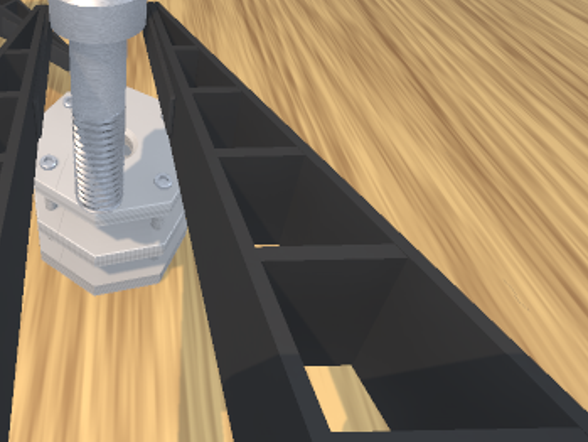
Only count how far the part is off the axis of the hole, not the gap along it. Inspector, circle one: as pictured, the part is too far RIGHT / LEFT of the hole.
Left

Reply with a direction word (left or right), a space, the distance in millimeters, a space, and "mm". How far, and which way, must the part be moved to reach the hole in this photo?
right 4.3 mm

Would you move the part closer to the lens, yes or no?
No

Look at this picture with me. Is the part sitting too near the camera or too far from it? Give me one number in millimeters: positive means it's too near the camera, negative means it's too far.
+34.7 mm

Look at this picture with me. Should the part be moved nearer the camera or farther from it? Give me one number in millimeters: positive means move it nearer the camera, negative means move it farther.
-34.7 mm

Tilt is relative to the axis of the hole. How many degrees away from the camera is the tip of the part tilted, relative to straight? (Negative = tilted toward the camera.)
-3°

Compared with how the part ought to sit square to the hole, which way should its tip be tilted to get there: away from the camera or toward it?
Away from the camera
